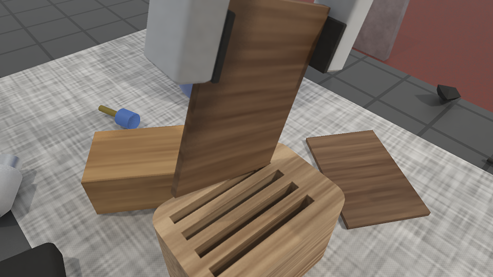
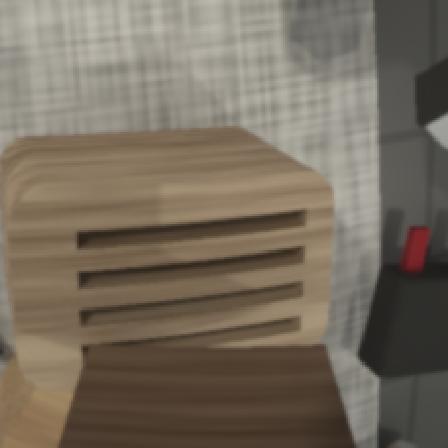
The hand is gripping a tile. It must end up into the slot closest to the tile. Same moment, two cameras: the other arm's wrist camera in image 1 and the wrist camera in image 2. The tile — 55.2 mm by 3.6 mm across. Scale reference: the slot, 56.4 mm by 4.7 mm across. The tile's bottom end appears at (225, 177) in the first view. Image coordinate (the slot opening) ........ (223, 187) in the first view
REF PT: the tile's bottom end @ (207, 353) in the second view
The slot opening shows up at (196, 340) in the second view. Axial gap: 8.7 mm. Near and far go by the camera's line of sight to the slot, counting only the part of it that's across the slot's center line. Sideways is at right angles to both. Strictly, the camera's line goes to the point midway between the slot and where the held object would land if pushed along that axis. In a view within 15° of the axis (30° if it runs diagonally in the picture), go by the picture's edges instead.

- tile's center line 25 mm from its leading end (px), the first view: (239, 132)
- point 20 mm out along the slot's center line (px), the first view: (222, 159)
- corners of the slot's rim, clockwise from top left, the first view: (168, 216), (264, 157), (270, 163), (174, 223)
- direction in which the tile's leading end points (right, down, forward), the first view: [-0.27, 0.82, 0.51]
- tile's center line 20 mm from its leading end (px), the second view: (207, 398)
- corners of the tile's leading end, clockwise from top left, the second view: (89, 343), (325, 343), (324, 356), (90, 356)
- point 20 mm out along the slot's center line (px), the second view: (224, 381)
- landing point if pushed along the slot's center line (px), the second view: (196, 336)
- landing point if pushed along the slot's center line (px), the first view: (225, 189)
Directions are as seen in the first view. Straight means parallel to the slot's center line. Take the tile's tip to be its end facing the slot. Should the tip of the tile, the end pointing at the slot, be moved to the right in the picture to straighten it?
Yes
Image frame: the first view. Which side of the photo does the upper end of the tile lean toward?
The right.
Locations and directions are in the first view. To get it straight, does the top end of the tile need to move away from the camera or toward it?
Toward
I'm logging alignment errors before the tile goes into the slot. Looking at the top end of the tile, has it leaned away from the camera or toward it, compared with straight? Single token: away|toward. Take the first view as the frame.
away
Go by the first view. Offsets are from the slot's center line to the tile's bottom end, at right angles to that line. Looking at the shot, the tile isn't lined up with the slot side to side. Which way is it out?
Right
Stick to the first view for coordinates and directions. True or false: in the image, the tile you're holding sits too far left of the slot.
False
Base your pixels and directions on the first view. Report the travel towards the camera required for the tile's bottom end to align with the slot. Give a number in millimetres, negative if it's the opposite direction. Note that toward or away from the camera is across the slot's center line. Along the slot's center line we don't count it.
-1.0
